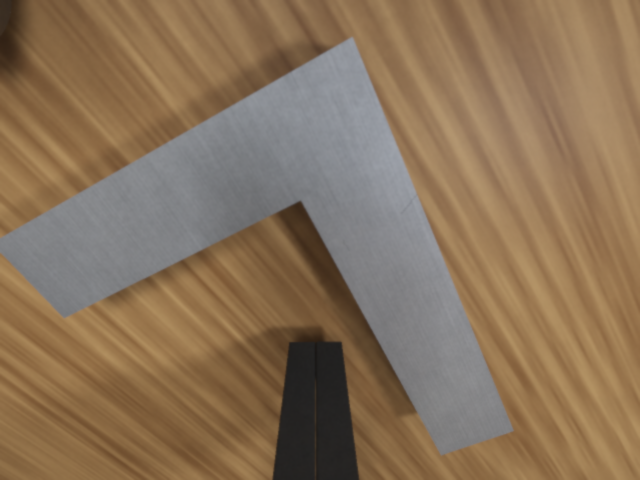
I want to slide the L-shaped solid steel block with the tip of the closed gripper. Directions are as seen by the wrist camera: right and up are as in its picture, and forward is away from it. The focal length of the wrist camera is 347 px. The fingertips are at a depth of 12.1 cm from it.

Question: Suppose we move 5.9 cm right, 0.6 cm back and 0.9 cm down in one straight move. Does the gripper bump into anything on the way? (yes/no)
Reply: yes

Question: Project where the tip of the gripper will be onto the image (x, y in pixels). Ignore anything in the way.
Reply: (493, 394)

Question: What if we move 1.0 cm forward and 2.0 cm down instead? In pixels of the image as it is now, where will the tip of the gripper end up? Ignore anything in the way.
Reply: (315, 403)
